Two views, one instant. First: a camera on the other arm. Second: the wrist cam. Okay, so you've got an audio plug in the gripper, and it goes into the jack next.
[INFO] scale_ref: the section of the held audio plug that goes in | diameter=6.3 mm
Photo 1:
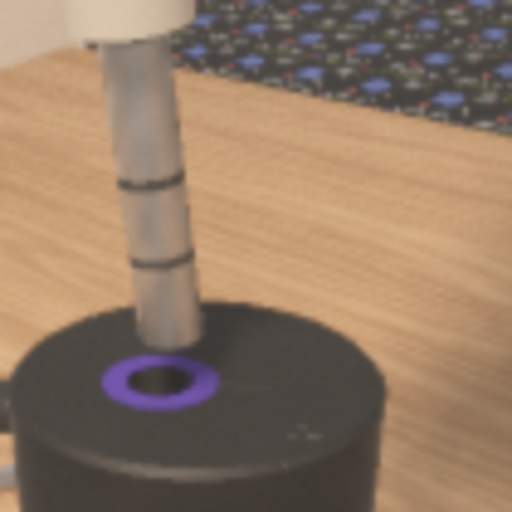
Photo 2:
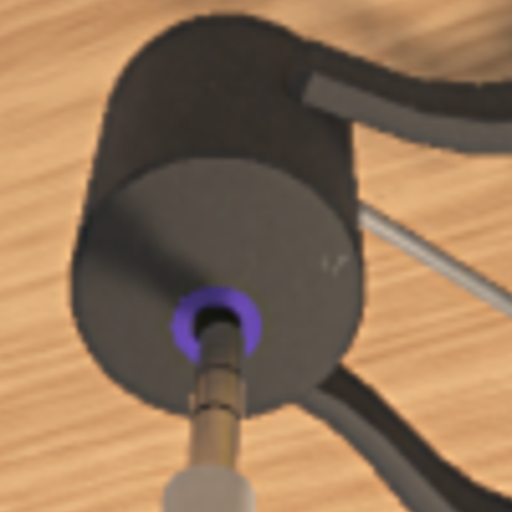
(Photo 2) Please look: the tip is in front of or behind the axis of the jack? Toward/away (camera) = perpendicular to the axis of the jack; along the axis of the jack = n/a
in front
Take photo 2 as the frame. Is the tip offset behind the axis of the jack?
no
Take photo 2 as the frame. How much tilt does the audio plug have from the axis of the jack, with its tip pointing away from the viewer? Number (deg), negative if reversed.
-6
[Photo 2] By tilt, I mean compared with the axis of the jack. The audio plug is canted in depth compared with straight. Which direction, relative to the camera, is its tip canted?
Toward the camera
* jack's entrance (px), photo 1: (160, 381)
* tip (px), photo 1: (173, 342)
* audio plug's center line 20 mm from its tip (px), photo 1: (146, 141)
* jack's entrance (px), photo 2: (216, 327)
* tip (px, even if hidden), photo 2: (223, 338)
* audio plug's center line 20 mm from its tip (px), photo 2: (214, 441)
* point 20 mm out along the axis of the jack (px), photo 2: (211, 412)
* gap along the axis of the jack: 4.6 mm
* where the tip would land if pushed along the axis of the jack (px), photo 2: (224, 320)
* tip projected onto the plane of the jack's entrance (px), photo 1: (173, 383)
